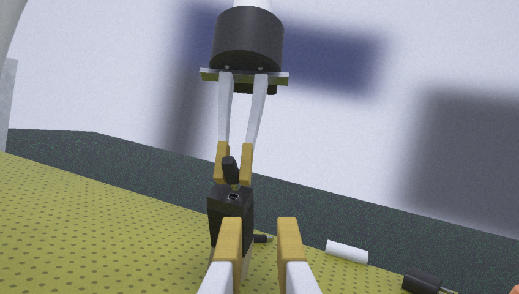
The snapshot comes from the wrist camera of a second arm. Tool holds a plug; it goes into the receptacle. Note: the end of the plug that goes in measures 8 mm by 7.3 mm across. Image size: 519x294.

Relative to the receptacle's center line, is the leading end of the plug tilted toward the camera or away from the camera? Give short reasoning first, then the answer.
Leading end at (236, 188)
30 mm back along its center line: (229, 167)
If it were straight, that would be at (235, 164)
The difference has a component of 2.7 px toward the camera
At about 0.7 px/mm, that's 2.7 / 0.7 = 3.9 mm
Its rear end leans asin(3.9 / 30) = 7° that way, so its leading end points away from the camera
=> Away
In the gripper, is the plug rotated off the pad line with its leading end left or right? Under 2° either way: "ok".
Right
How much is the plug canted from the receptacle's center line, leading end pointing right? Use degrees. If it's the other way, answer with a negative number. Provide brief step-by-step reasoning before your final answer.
Leading end at (236, 188)
30 mm back along its center line: (229, 167)
If it were straight, that would be at (235, 164)
The difference has a component of 5.5 px left
At about 1.11 px/mm, that's 5.5 / 1.11 = 5.0 mm
Its rear end leans asin(5.0 / 30) = 10° that way, so its leading end points right
=> +10
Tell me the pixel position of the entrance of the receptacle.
(232, 196)
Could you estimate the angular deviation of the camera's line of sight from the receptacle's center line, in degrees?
45°
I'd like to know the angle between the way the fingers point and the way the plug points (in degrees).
65°
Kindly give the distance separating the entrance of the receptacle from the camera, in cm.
33.1 cm
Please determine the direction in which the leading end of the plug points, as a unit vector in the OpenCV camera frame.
[0.14, 0.70, 0.70]
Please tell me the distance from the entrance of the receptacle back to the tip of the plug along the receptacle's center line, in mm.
12.2 mm
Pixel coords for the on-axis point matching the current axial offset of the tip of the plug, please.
(232, 187)
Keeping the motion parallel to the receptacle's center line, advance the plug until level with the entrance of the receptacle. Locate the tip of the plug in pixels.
(236, 197)
